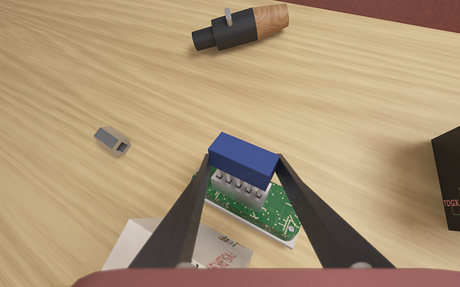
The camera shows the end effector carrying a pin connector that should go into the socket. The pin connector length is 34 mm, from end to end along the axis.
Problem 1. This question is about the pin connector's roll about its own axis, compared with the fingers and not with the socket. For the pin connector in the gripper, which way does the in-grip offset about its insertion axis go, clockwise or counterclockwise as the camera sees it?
clockwise

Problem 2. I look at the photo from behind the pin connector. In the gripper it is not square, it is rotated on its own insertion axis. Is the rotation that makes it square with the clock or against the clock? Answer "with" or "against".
against

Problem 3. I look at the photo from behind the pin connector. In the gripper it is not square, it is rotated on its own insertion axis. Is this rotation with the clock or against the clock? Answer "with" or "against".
with
